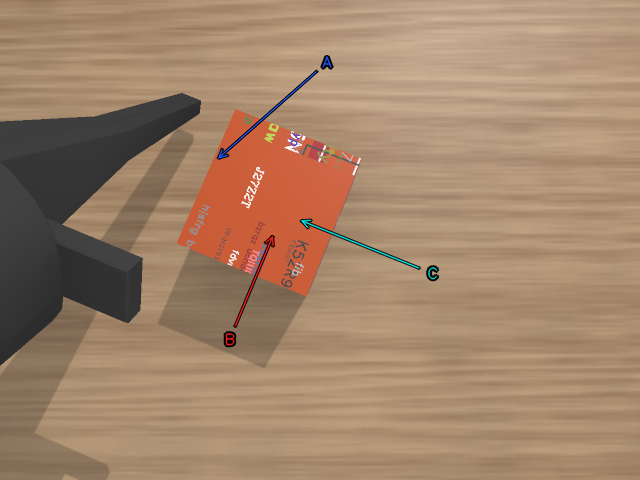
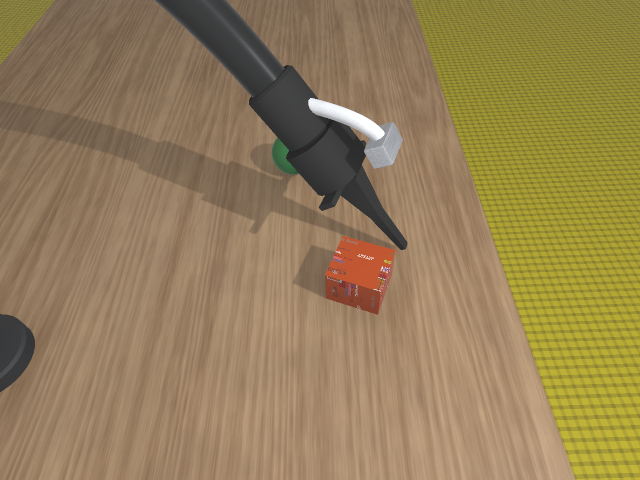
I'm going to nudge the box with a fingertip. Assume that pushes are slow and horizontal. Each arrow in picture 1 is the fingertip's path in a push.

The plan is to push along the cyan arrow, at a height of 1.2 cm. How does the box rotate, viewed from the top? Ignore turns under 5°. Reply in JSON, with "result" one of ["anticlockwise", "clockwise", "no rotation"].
{"result": "no rotation"}
